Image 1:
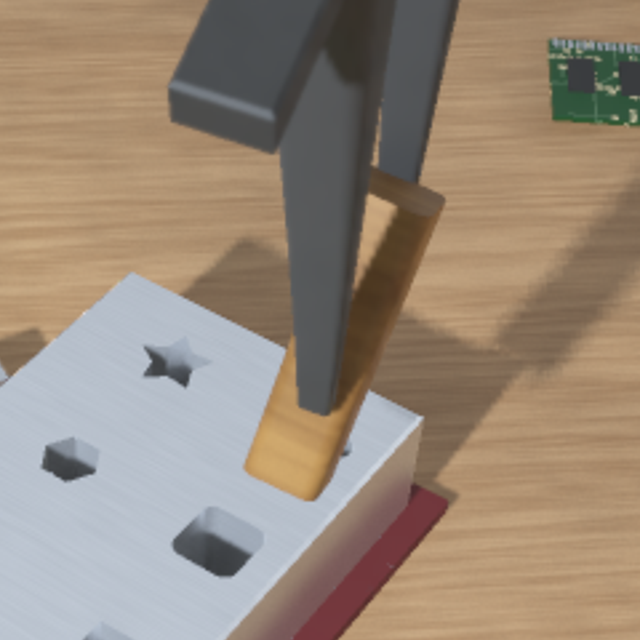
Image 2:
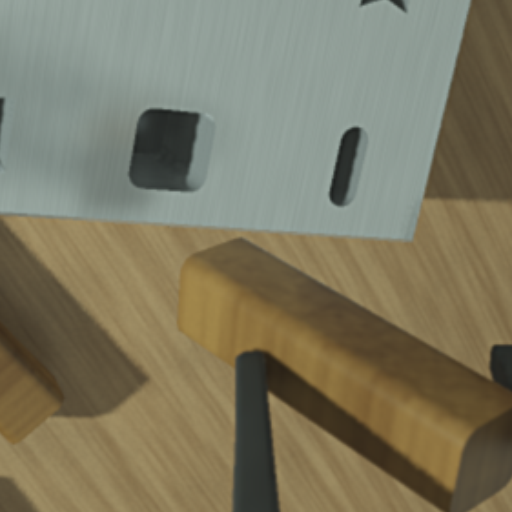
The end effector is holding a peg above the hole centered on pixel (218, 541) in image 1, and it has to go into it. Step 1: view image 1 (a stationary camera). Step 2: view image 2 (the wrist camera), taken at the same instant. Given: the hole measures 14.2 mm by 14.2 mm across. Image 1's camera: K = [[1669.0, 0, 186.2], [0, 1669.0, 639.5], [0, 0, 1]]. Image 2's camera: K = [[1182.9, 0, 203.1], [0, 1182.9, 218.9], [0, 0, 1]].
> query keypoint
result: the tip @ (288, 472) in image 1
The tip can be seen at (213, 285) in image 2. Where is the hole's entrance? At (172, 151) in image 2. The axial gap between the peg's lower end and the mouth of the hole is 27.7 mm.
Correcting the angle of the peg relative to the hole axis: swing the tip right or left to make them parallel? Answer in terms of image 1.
Right
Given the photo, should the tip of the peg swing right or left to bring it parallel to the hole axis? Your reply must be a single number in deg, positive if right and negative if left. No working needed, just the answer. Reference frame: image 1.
14.4
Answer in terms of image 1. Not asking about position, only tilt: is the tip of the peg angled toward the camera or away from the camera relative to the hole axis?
Toward
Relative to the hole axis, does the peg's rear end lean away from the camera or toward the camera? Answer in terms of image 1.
Away
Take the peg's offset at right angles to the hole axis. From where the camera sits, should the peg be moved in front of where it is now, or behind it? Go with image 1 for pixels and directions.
behind
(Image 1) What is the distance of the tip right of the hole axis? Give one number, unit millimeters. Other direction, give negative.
11.4
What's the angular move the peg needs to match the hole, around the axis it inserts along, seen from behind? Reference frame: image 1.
11.4 degrees clockwise
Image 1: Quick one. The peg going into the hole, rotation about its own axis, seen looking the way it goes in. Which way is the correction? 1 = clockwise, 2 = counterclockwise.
1
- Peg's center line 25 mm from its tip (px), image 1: (338, 344)
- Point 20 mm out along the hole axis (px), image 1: (222, 467)
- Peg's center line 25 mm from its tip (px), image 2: (332, 360)
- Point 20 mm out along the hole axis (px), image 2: (212, 186)
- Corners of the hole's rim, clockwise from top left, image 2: (139, 106), (218, 114), (203, 193), (126, 187)
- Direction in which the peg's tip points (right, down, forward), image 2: [-0.65, -0.38, 0.65]
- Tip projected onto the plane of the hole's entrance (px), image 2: (158, 225)
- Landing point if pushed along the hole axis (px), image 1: (277, 575)
